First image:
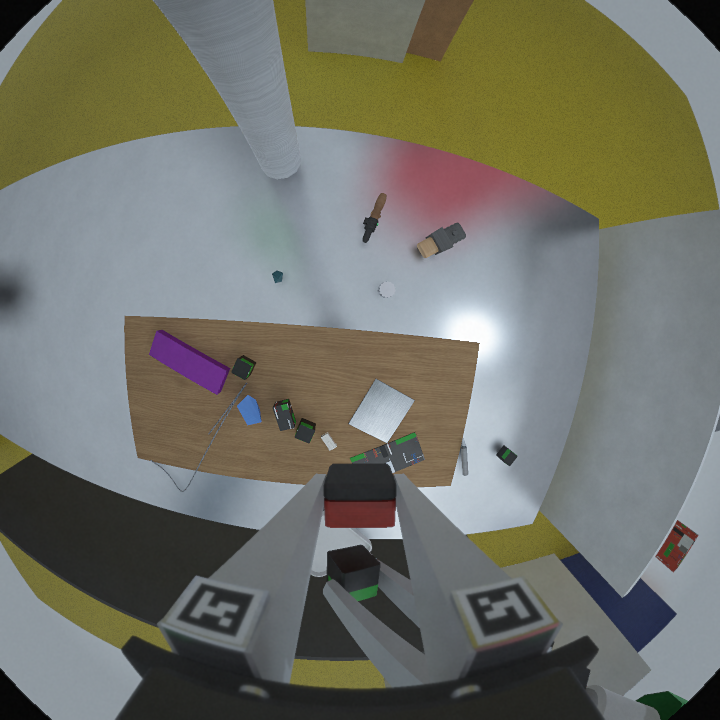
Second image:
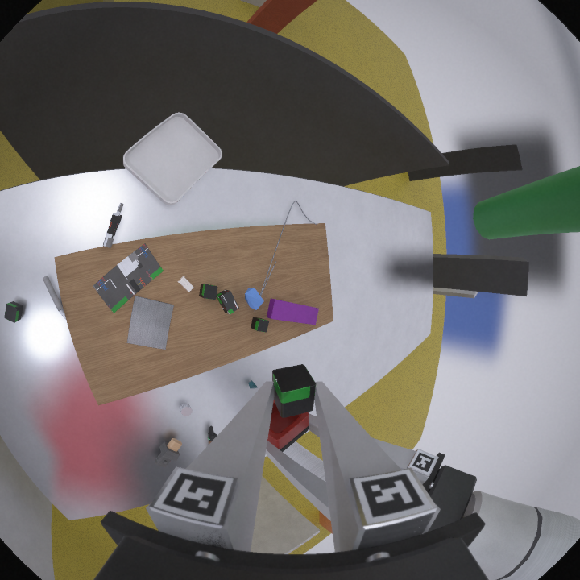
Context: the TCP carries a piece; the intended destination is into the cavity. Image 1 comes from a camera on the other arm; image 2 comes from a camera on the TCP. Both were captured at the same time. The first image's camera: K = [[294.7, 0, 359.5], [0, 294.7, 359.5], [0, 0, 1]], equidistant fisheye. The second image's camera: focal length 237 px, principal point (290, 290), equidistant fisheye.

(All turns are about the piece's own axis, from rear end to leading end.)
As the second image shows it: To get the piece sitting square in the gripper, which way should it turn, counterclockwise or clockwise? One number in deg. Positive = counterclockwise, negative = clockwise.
-19
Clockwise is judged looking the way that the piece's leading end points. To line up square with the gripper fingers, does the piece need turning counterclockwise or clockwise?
clockwise
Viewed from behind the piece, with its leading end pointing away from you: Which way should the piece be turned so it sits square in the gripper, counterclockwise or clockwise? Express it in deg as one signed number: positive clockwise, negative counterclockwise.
19
